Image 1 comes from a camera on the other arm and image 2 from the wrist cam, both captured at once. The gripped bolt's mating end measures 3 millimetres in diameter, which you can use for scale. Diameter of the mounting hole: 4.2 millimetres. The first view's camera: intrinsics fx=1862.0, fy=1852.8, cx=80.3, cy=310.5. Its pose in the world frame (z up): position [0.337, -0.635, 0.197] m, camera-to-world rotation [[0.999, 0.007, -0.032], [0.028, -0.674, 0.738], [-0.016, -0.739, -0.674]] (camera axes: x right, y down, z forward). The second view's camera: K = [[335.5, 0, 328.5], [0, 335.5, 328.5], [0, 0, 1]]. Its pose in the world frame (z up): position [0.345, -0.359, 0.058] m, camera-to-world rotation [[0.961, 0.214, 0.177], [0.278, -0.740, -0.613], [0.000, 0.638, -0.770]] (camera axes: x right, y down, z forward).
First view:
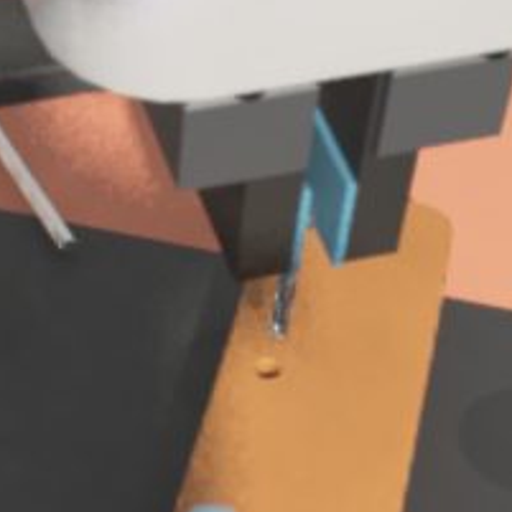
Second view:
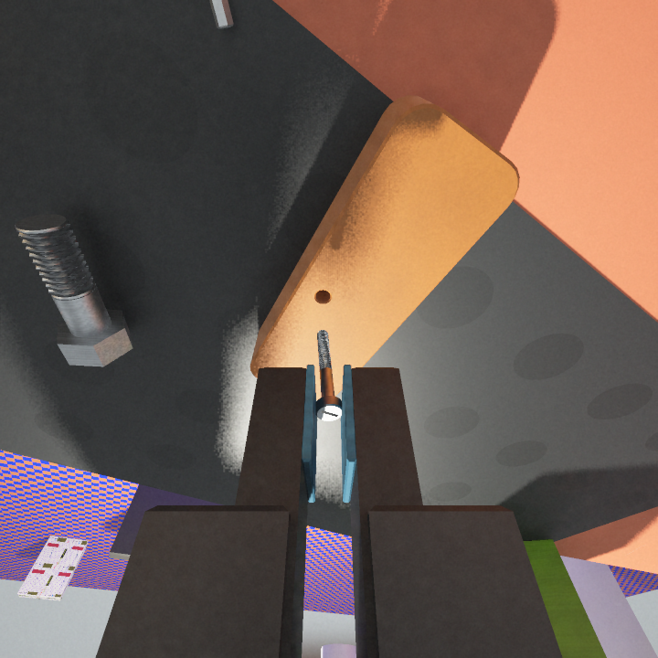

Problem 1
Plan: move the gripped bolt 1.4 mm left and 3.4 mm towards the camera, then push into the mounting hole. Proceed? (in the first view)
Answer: No. That move goes the wrong way. Tilt the gripped bolt's back end 4° left, pivoting on its leading end. Shift the gripped bolt 1.4 mm left and 3.4 mm away from the camera. Then push it straight in.

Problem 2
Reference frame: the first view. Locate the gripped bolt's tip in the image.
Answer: [278, 331]

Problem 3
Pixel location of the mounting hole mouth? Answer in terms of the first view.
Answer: [267, 368]

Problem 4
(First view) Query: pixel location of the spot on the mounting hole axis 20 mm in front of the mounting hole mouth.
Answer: [273, 279]

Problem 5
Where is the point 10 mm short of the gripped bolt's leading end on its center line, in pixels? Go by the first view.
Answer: [286, 284]

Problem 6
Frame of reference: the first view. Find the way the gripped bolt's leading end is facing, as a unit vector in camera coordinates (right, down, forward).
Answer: [-0.05, 0.75, 0.66]

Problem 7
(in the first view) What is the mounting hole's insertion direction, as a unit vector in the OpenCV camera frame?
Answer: [0.02, 0.74, 0.67]

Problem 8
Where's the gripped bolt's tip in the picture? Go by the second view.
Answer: [322, 333]

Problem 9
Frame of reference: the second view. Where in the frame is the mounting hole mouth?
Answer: [322, 296]

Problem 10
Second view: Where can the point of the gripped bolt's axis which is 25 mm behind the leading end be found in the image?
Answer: [329, 412]

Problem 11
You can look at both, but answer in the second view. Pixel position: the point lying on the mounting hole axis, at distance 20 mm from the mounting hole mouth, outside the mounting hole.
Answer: [321, 344]

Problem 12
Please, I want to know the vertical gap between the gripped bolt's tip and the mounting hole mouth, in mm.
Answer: 11.8 mm

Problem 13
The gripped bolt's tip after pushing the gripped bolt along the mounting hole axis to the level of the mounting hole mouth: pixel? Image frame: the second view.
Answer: [323, 307]

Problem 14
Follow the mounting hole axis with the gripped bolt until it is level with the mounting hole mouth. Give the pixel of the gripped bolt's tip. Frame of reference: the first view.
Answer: [274, 383]

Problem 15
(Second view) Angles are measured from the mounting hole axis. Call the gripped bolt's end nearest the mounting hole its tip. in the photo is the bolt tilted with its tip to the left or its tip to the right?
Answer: left

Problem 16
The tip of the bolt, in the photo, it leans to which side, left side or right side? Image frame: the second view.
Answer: left
